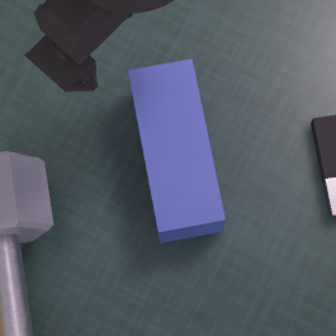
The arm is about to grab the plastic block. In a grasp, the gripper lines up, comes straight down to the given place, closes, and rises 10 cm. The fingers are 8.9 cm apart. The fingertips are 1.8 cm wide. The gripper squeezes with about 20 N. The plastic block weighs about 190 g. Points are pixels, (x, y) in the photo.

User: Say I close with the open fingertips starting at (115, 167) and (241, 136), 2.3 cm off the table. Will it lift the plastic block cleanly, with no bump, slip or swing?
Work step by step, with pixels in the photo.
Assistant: Way in: clear.
The fingers overlap it by 2.0 cm from their tips.
Width at the pads: 4.4 cm
Once gripped, the pads press on it head-on.
Weight: about 190 g
Center of mass: (175, 152), 0.1 cm horizontally from the middle of where it's gripped
The pads can hold that.
Answer: Yes
